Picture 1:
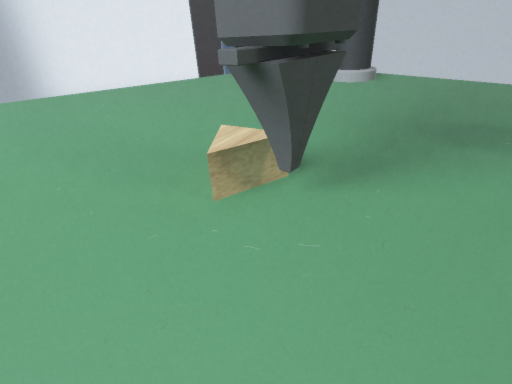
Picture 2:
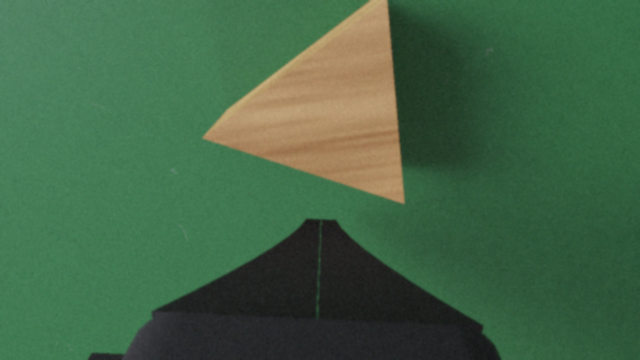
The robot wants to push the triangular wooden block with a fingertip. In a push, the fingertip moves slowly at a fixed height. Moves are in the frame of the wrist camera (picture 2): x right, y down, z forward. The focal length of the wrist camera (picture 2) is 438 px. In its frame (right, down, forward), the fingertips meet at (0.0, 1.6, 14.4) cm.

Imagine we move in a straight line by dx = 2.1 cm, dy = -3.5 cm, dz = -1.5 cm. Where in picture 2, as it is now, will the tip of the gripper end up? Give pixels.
(391, 115)

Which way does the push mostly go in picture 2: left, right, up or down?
up

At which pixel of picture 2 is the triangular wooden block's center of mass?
(330, 105)

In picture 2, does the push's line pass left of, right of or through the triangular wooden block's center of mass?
Right of it

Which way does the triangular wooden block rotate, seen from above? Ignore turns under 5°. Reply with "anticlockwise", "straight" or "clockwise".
anticlockwise

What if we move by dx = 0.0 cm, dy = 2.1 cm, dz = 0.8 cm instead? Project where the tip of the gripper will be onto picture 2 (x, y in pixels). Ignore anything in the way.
(320, 286)

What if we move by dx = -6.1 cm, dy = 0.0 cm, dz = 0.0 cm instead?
(136, 228)

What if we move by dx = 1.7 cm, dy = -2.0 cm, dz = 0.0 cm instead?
(371, 168)
